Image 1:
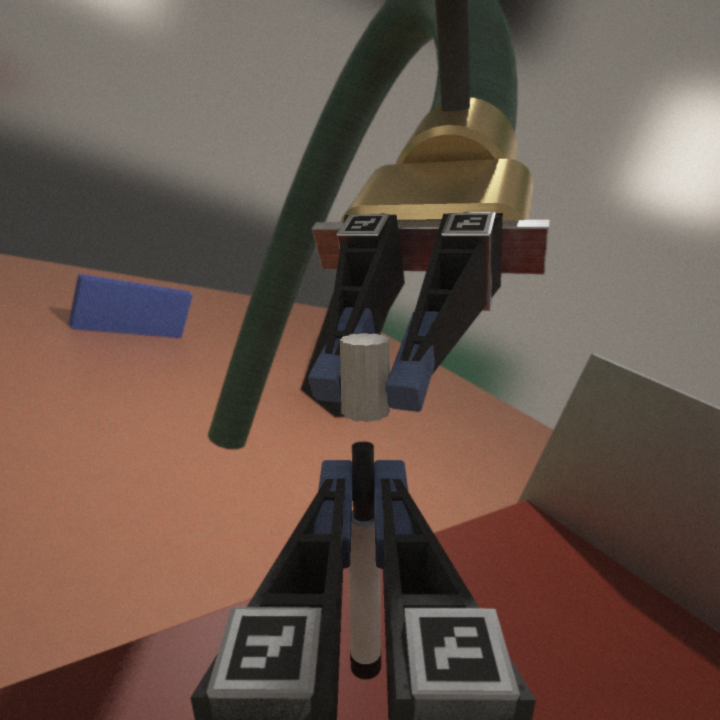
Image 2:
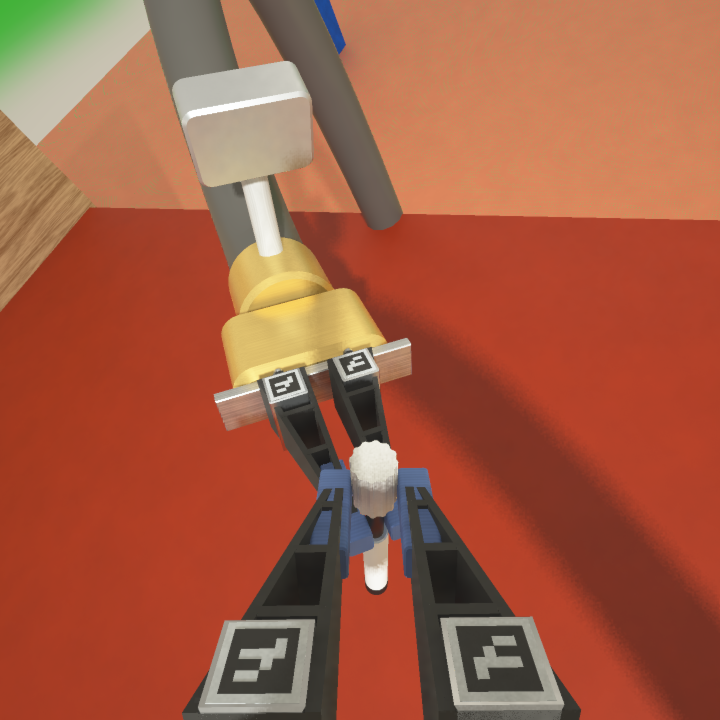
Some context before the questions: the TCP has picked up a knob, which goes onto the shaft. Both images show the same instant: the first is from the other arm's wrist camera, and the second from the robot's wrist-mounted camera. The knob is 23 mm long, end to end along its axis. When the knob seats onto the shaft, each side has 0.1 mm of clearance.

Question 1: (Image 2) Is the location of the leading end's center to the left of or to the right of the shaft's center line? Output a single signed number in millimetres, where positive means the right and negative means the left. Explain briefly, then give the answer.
Leading end at (374, 497), shaft at (374, 501)
Gap along the axis ≈ 9.5 mm
Pushed straight on, it lands at (374, 510)
Its miss has a component of 0.4 px to the right
Scale that way ≈ 2.9 px/mm
Offset = 0.4 / 2.9 = 0.1 mm
=> 0.1

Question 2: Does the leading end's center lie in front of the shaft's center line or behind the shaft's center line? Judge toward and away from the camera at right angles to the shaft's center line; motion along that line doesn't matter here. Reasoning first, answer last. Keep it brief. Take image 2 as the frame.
Image 2: leading end at (374, 497), shaft at (374, 501)
Image 1: leading end at (365, 412), shaft at (362, 446)
Let g be the gap along the axis, d the offset away from image 2's camera, and s the offset to the right in image 2
s ≈ 0.1 mm
In image 2 it looks 1.2 mm out along the axis: 0.45 g + 0.9 d = 1.2
In image 1 it looks 10.0 mm out along the axis: 0.9 g - 0.41 d + 0.15 s = 10.0
Solving: g = 9.5 mm, d = -3.4 mm
=> in front

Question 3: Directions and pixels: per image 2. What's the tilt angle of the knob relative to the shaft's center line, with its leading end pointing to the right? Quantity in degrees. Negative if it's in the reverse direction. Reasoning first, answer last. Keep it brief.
Leading end at (374, 497)
20 mm back along its center line: (373, 466)
If it were straight, that would be at (373, 466)
The difference has a component of 0.1 px to the left
At about 3.35 px/mm, that's 0.1 / 3.35 = 0.0 mm
Its rear end leans asin(0.0 / 20) = 0° that way
=> 0

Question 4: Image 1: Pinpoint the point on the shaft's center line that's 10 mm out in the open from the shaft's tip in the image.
(362, 415)

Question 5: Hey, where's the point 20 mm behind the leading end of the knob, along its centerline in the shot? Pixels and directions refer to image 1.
(365, 348)

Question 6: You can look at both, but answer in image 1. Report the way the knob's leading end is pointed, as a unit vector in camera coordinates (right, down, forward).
[0.01, 0.96, 0.28]

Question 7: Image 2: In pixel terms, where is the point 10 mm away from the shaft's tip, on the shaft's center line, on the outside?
(373, 487)

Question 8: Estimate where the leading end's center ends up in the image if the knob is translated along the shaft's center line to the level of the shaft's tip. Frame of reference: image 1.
(366, 441)

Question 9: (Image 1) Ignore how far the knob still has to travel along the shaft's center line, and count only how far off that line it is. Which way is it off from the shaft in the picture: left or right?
Right
